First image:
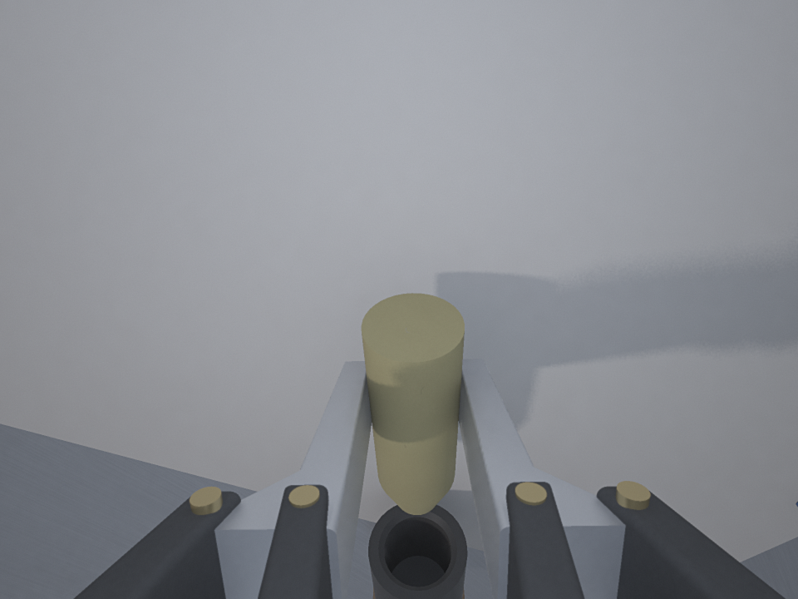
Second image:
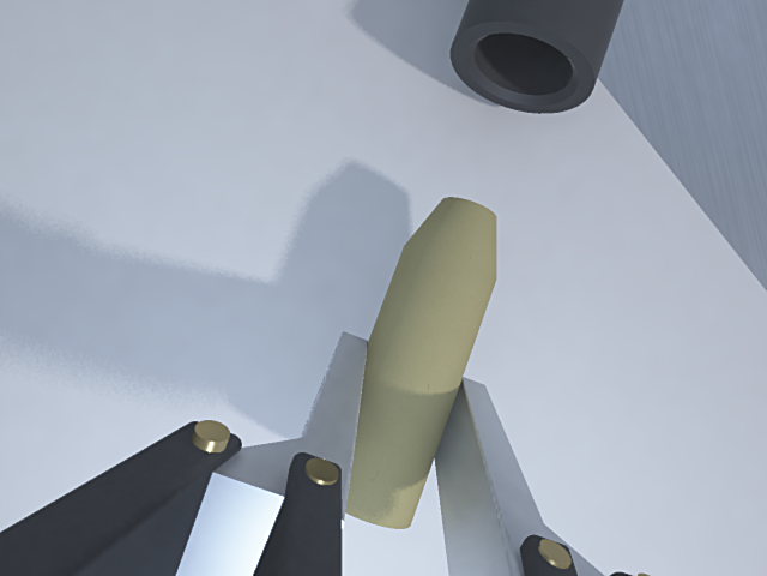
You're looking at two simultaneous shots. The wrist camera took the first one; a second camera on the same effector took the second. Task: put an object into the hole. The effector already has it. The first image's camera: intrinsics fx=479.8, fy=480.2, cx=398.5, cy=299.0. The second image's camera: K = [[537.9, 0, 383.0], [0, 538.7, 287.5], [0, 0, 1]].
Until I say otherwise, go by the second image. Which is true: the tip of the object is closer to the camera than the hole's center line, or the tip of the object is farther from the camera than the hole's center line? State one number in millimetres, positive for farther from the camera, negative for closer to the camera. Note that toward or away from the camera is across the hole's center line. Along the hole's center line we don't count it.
0.0
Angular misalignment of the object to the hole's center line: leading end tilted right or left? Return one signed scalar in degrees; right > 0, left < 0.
0
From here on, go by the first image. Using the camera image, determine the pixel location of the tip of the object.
(416,493)
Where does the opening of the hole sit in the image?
(417,547)
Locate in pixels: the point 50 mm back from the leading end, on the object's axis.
(414,393)
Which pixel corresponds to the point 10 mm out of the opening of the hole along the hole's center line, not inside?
(417,535)
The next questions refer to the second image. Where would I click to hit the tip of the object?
(468,209)
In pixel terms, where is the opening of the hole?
(519,72)
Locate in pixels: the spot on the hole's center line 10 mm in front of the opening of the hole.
(506,107)
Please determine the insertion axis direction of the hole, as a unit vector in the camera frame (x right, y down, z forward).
[0.35, -0.93, 0.12]
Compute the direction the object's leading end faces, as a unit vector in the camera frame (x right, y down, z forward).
[0.35, -0.93, 0.12]
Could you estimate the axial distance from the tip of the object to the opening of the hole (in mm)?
38.6 mm
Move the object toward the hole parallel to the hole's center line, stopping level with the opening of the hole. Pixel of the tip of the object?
(519,72)
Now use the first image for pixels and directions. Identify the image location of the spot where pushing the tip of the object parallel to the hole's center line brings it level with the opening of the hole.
(417,547)
